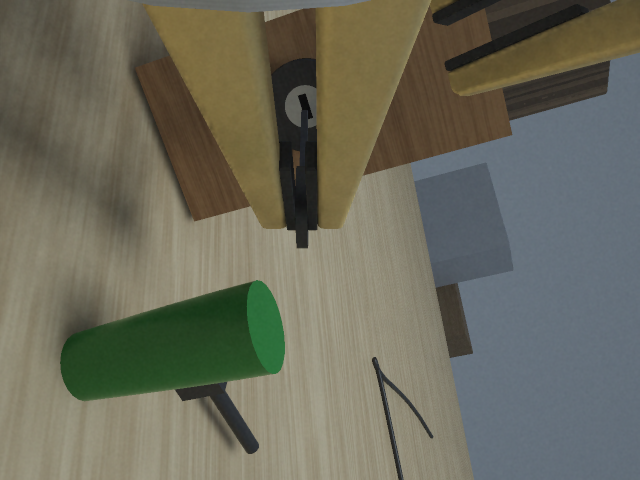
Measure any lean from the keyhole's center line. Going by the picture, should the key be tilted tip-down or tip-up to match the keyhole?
tip-down
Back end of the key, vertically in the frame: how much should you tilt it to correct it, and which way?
29.5°, up
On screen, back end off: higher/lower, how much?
Lower, 29.5°
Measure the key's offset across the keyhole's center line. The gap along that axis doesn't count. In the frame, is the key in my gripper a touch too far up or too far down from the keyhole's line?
down
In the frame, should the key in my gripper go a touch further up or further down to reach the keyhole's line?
up
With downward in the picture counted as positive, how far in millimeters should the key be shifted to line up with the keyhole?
-1.0 mm
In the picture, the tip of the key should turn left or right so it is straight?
right
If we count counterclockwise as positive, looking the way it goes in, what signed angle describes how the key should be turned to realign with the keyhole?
20.0°
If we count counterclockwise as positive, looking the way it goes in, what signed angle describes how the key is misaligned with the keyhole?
-20.0°
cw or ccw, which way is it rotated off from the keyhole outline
cw
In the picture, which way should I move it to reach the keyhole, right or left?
left
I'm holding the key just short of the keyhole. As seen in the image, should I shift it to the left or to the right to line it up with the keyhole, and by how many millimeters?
To the left, 1.3 mm
